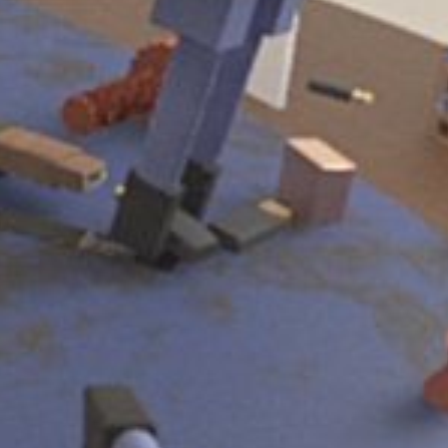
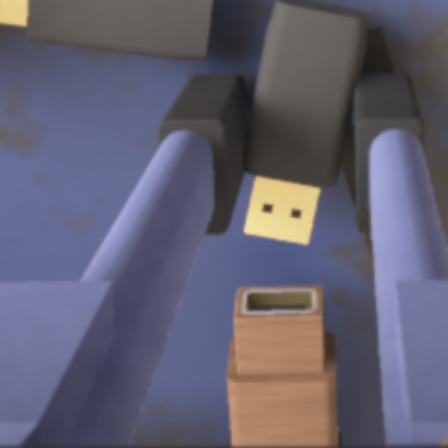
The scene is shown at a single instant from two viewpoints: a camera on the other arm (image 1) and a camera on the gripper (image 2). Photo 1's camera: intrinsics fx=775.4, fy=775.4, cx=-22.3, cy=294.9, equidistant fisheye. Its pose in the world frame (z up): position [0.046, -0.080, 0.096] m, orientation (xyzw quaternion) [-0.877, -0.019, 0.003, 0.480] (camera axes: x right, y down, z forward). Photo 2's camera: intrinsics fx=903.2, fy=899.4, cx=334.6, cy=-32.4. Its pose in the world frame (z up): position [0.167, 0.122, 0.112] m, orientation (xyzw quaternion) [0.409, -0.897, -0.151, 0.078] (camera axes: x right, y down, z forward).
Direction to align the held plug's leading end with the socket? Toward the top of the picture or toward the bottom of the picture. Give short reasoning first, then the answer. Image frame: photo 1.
Leading end at (124,190), socket at (93,178)
Gap along the axis ≈ 14.7 mm
Pushed straight in, it lands at (93,179)
Its miss has a component of 1.7 px toward the bottom of the picture
Scale that way ≈ 2.48 px/mm
Offset = 1.7 / 2.48 = 0.7 mm
So: up
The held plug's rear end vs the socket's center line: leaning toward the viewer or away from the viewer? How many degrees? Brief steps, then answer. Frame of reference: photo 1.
If it were straight, the held plug would be seen about 63° from end-on
It's seen about 57° from end-on
Its rear end leans 63 - 57 = 6° toward the viewer, so its leading end points away from the viewer
So: toward, 6°
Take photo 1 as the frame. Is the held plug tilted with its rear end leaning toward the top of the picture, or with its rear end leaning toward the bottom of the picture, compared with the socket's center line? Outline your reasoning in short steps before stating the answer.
Leading end at (124,190)
30 mm back along its center line: (178,231)
If it were straight, that would be at (191,215)
The difference has a component of 20.0 px toward the bottom of the picture
At about 2.67 px/mm, that's 20.0 / 2.67 = 7.5 mm
Its rear end leans asin(7.5 / 30) = 14° that way, so its leading end points toward the top of the picture
So: down
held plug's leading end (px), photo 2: (276,234)
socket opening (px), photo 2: (279,301)
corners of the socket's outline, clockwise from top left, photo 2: (247,292), (313,291), (313,309), (245,311)
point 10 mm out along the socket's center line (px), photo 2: (277,257)
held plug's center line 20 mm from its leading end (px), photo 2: (297,133)
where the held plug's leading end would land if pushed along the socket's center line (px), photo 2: (279,298)
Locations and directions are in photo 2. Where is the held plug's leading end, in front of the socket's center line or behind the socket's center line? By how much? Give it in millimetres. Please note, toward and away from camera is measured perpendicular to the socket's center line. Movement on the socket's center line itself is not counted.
behind, 0.8 mm
